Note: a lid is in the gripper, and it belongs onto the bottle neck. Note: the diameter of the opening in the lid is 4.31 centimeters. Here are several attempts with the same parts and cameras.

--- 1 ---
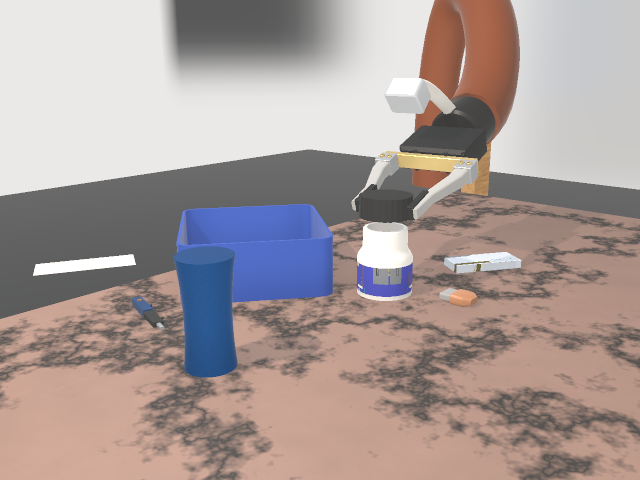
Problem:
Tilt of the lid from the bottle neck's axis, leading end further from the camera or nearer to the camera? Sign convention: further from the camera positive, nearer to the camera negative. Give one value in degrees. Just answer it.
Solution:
0
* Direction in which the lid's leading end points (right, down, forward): [0.01, 0.96, 0.27]
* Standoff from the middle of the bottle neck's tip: 10.1 mm

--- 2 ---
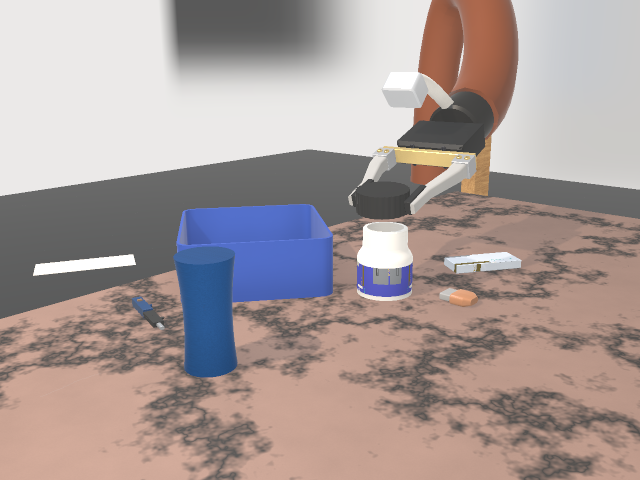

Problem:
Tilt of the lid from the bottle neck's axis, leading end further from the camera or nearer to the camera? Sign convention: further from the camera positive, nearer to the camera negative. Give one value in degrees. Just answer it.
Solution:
6
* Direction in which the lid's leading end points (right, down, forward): [0.05, 0.93, 0.37]
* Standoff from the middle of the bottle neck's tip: 16.3 mm

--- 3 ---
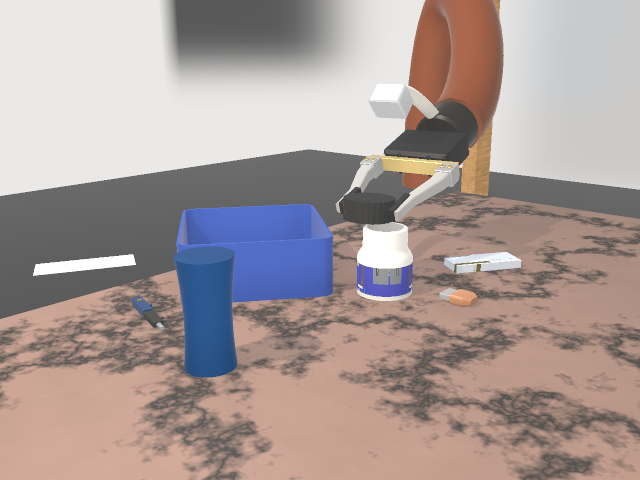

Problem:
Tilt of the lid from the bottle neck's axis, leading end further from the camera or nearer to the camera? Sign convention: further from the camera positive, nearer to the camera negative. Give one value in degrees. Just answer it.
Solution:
-1
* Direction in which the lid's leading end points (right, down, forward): [-0.03, 0.96, 0.26]
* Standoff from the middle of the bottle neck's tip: 3.6 mm

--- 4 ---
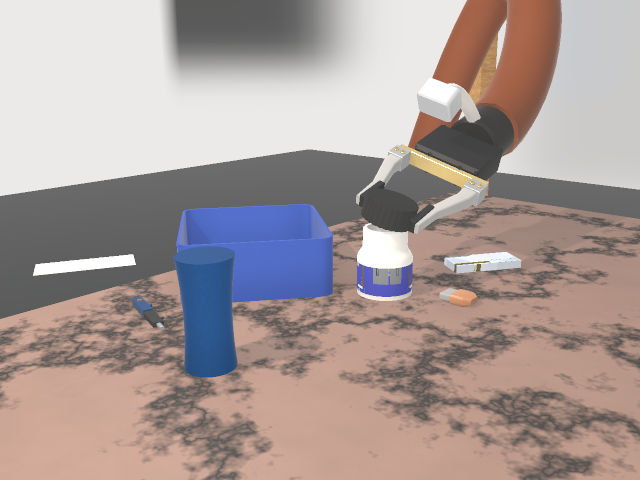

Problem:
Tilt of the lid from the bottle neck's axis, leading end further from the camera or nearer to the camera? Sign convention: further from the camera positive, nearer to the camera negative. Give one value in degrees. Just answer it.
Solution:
8
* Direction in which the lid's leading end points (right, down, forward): [-0.25, 0.88, 0.41]
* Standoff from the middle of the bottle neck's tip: 7.5 mm

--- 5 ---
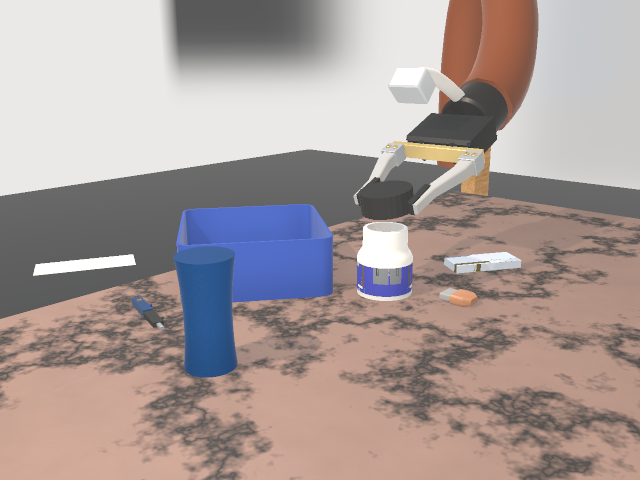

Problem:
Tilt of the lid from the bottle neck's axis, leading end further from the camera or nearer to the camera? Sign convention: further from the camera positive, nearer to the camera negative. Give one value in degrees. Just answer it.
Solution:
7
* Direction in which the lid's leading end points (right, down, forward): [0.16, 0.92, 0.37]
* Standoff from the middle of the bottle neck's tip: 16.2 mm

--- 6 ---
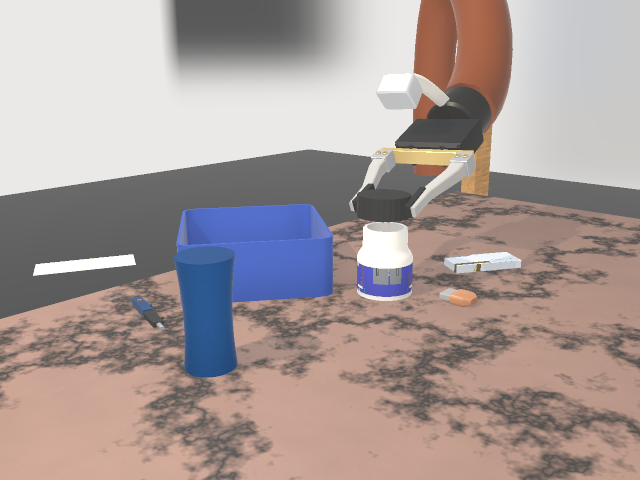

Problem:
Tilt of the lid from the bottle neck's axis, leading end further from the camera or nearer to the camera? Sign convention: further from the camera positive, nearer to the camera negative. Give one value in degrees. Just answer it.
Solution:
-1
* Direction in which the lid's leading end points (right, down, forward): [0.00, 0.96, 0.26]
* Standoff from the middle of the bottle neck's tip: 10.8 mm

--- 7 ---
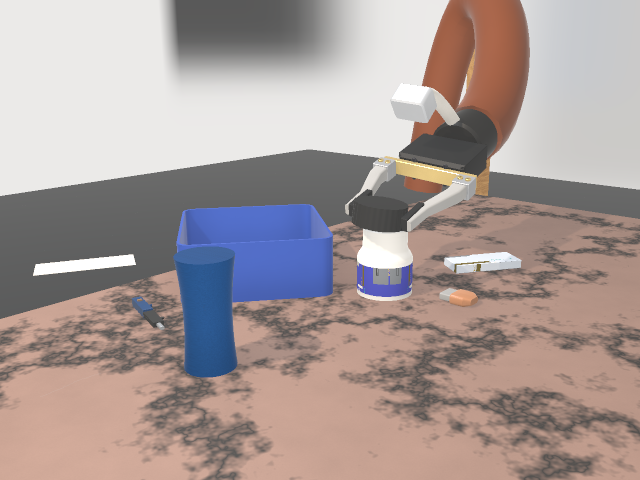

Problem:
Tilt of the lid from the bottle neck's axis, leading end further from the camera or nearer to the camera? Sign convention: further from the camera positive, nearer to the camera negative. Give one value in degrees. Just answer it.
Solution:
1
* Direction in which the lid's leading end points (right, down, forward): [-0.10, 0.95, 0.30]
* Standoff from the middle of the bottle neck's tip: 5.8 mm

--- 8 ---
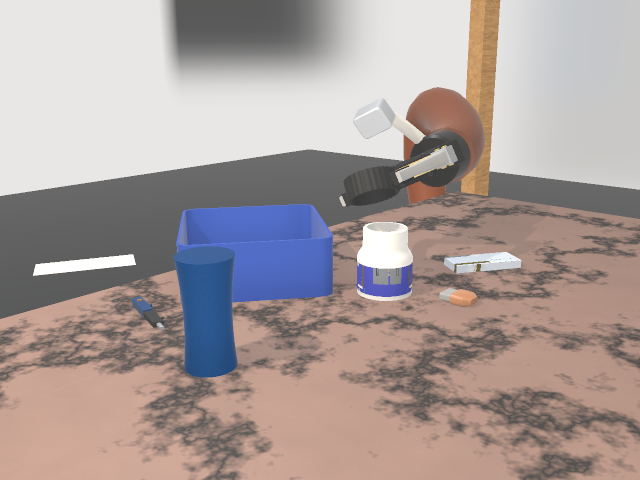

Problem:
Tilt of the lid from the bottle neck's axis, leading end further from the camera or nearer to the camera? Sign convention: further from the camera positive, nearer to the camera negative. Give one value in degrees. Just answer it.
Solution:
-28
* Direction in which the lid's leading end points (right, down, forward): [0.21, 0.95, -0.22]
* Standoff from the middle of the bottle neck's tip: 26.8 mm
